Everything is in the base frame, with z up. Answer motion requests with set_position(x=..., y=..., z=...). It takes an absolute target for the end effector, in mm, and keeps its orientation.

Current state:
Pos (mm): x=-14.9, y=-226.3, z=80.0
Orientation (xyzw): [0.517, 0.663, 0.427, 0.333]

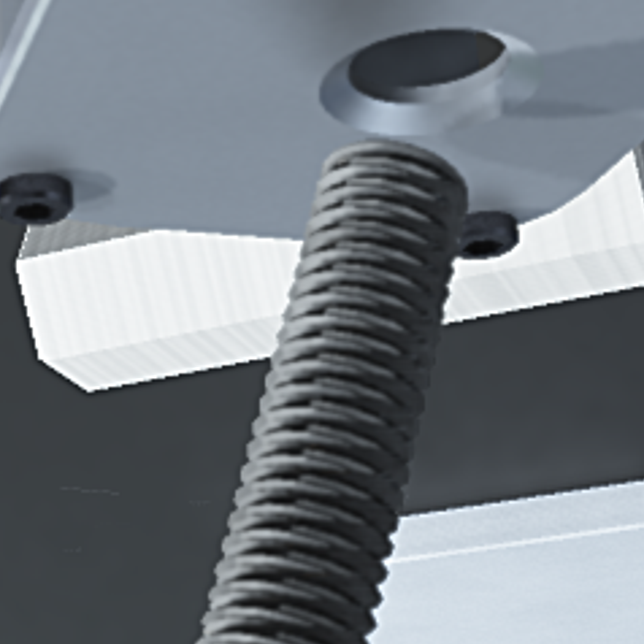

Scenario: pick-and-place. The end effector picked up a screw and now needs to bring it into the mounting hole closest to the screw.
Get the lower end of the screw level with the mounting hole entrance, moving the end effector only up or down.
set_position(x=-14.9, y=-226.3, z=74.3)
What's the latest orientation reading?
[0.517, 0.663, 0.427, 0.333]
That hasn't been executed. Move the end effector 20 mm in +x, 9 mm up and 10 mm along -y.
set_position(x=5.1, y=-236.3, z=89.0)
